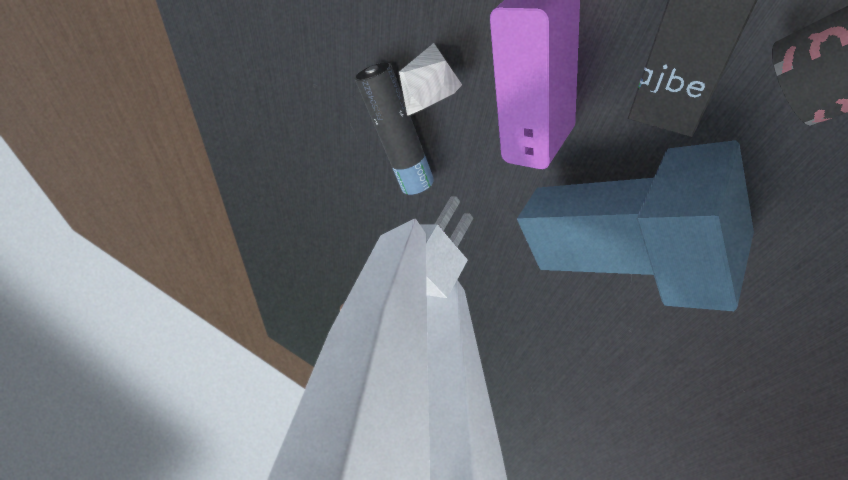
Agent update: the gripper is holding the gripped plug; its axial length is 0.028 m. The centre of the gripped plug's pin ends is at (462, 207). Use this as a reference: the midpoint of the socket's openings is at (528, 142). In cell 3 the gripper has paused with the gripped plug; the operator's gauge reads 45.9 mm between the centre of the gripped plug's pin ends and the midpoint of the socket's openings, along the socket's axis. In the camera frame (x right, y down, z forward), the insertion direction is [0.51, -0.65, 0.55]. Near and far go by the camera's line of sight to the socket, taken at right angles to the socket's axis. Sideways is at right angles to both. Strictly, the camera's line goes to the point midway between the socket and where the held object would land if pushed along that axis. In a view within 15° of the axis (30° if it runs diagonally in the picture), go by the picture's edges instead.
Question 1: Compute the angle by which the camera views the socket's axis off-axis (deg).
40
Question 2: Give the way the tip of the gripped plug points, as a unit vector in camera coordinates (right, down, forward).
[0.46, -0.78, 0.41]
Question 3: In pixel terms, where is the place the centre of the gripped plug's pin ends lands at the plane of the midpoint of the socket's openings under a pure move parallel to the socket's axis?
(520, 130)
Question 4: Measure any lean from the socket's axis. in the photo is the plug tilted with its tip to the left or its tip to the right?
left
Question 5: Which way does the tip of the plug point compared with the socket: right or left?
Left
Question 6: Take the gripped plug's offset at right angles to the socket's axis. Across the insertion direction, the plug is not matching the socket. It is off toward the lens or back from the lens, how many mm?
Toward the lens, 3 mm.
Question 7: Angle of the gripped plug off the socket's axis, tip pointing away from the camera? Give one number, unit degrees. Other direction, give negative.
-9
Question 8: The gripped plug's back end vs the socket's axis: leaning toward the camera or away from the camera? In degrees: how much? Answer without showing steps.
9° away
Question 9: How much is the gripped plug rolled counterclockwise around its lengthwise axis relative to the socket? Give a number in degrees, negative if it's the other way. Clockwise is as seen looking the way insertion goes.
22
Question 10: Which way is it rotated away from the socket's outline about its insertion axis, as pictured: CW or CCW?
CCW
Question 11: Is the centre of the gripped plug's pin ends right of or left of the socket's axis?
left
